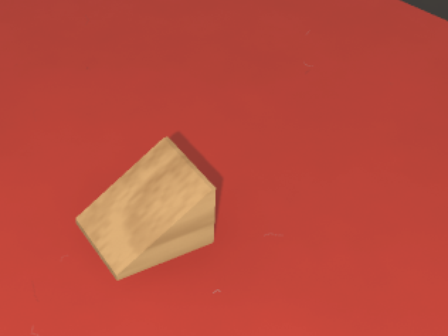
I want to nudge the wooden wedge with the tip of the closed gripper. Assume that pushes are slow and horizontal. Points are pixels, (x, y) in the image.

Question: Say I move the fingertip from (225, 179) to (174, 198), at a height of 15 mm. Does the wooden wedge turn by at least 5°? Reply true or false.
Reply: false
